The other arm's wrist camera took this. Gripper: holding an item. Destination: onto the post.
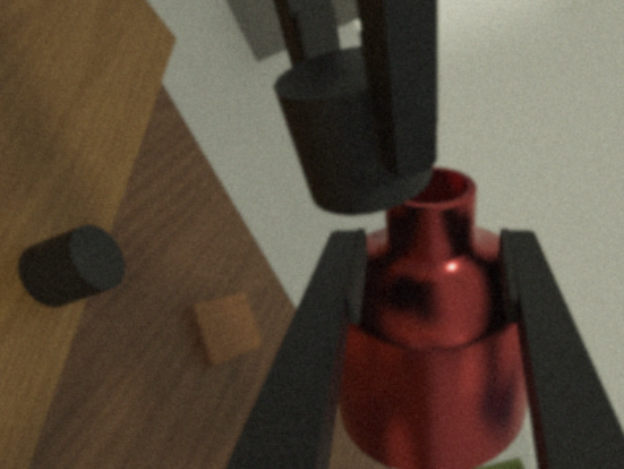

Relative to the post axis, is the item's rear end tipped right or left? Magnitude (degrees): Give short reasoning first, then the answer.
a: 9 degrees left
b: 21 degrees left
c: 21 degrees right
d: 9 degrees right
Leading end at (371, 182)
20 mm back along its center line: (345, 85)
If it were straight, that would be at (363, 81)
The difference has a component of 17.9 px left
At about 5.59 px/mm, that's 17.9 / 5.59 = 3.2 mm
Its rear end leans asin(3.2 / 20) = 9° that way, so its leading end points right
Final answer: a

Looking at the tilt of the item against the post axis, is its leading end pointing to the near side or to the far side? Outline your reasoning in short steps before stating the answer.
Leading end at (371, 182)
20 mm back along its center line: (345, 85)
If it were straight, that would be at (363, 81)
The difference has a component of 1.8 px to the near side
At about 1.74 px/mm, that's 1.8 / 1.74 = 1.0 mm
Its rear end leans asin(1.0 / 20) = 3° that way, so its leading end points to the far side
Final answer: Far side

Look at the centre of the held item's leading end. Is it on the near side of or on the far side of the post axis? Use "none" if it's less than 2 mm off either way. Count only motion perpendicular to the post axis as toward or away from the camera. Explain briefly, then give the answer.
Leading end at (371, 182), post at (430, 185)
Gap along the axis ≈ 4.4 mm
Pushed straight on, it lands at (373, 201)
Its miss has a component of 14.1 px to the near side
Scale that way ≈ 2.22 px/mm
Offset = 14.1 / 2.22 = 6.4 mm
Final answer: Near side
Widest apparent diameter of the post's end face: 90 px
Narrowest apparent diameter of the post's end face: 41 px
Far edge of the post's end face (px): (427, 166)
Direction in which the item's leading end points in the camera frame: [0.17, 0.78, 0.61]
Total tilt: 10 degrees
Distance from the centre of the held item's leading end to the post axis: 13.5 mm
